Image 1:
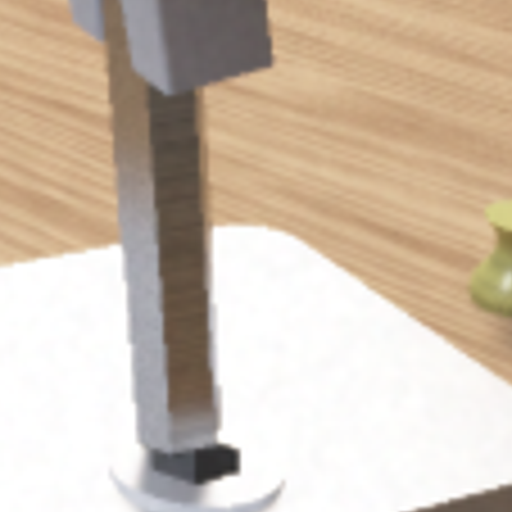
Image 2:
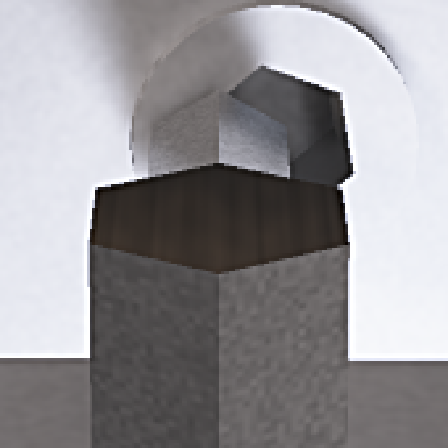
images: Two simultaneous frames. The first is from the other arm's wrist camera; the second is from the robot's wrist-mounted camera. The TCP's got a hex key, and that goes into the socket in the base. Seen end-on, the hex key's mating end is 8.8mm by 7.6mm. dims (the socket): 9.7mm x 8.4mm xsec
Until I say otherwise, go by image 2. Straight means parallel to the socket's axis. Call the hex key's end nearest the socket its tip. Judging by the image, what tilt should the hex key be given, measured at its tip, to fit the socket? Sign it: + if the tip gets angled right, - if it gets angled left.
-5.1°

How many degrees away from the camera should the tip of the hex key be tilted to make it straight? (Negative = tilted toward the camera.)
4.2°

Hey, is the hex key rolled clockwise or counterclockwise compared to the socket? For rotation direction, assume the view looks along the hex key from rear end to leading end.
clockwise

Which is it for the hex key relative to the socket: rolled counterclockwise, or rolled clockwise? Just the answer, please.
clockwise
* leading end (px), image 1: [179, 437]
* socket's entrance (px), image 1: [197, 458]
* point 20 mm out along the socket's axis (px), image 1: [210, 263]
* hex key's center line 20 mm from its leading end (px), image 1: [166, 241]
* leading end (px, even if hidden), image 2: [218, 159]
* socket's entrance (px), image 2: [275, 146]
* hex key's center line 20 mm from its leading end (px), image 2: [219, 304]
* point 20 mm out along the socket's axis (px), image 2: [311, 252]
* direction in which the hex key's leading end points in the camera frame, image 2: [0.02, -0.23, 0.97]
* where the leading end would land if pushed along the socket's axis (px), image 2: [218, 156]
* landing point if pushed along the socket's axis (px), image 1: [179, 442]
